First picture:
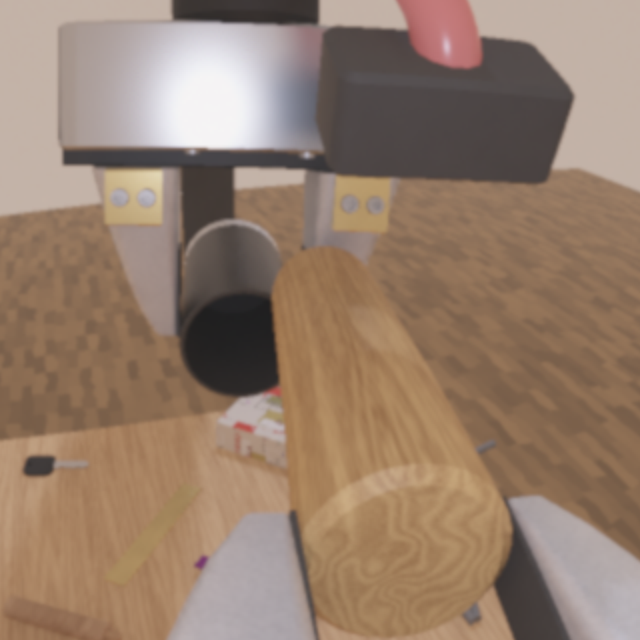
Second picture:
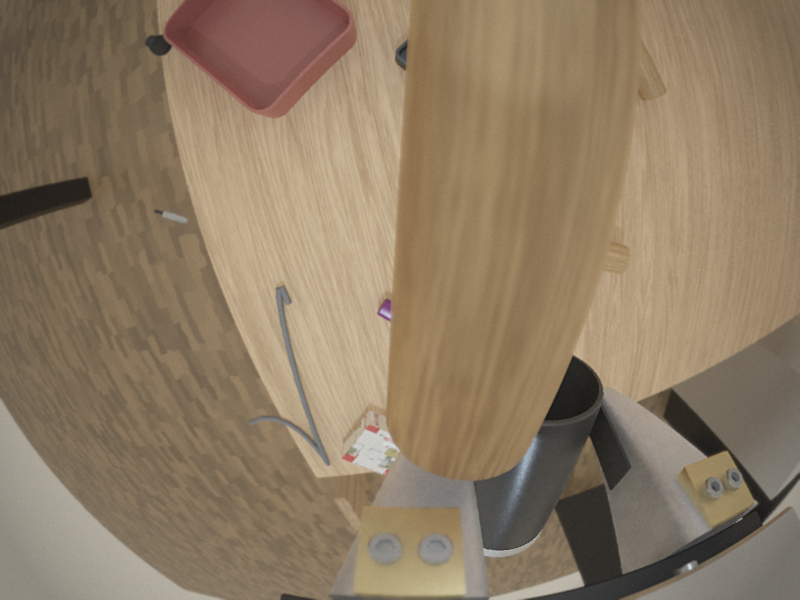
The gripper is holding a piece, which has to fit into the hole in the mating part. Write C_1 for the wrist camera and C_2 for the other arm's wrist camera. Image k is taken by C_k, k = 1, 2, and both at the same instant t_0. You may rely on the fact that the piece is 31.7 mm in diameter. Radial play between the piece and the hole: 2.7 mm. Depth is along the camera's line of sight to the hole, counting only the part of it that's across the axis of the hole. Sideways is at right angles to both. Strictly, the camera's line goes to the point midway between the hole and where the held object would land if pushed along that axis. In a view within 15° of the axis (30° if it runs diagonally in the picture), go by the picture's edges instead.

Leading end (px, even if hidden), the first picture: (323, 294)
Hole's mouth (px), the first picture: (241, 346)
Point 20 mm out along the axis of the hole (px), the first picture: (245, 378)
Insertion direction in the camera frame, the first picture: [0.07, -0.44, 0.90]
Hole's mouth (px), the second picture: (536, 376)
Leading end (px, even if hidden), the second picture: (459, 423)
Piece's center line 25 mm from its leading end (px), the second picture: (483, 326)
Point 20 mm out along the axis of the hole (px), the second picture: (549, 310)
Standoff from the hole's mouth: 2.1 mm
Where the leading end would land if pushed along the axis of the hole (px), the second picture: (458, 430)
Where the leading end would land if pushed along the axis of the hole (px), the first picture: (321, 291)
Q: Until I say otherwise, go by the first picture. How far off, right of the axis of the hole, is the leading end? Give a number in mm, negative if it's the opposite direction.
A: 28.8
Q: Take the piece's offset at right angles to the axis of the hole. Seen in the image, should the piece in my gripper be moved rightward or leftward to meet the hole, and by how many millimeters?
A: Leftward, 28.8 mm
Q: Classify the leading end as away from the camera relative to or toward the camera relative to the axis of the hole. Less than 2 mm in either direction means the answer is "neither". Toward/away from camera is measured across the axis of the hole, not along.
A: Toward
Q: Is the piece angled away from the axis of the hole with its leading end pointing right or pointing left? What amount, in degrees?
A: Right, 2°
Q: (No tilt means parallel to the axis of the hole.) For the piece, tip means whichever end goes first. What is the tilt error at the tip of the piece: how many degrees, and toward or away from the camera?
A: 8° away from the camera
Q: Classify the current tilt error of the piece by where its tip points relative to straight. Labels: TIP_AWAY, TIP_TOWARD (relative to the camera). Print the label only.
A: TIP_AWAY
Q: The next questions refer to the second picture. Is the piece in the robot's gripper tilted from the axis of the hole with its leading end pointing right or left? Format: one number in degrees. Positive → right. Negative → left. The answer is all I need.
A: -6
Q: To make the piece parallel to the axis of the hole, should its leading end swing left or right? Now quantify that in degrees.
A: Right, 6°
